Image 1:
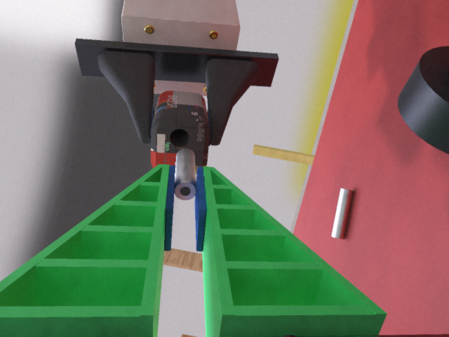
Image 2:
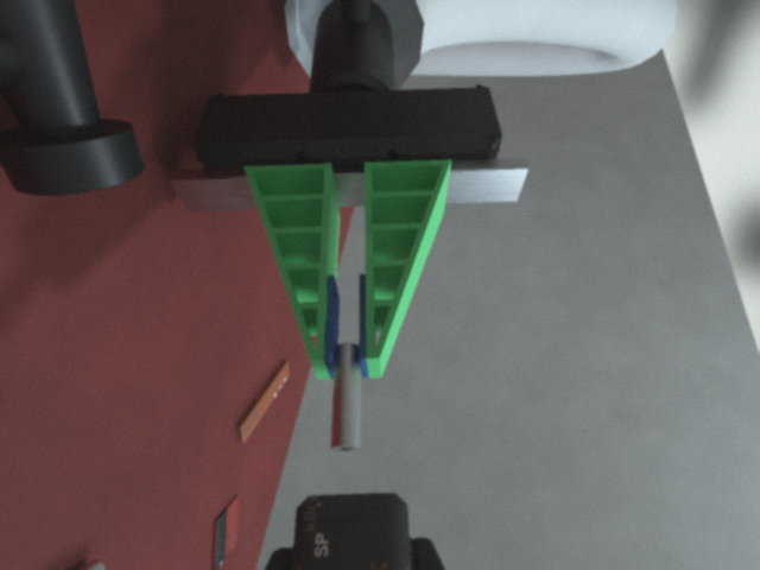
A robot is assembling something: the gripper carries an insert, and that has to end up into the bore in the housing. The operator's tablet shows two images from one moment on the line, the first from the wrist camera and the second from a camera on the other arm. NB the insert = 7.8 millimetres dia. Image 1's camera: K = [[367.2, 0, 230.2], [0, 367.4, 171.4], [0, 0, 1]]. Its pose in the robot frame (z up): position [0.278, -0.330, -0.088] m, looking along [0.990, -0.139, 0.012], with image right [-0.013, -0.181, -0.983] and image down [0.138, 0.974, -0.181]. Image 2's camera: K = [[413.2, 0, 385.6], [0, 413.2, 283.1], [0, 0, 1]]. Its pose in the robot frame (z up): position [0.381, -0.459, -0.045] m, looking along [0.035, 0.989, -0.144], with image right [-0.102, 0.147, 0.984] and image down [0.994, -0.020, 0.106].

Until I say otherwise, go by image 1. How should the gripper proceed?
Shift the insert 2.8 mm left and 3.7 mm towards the camera. Then push it straight in.
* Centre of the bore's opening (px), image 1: [179, 138]
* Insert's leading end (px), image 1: [185, 156]
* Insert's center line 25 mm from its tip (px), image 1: [185, 185]
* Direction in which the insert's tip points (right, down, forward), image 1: [-0.11, -0.45, 0.88]
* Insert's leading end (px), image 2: [345, 449]
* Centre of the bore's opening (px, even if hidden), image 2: [354, 496]
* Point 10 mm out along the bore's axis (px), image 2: [355, 452]
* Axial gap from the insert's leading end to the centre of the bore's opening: 11.6 mm
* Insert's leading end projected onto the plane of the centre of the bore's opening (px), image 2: [344, 498]
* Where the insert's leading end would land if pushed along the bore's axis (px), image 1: [185, 146]
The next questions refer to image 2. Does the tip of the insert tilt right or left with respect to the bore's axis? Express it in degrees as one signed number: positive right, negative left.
0
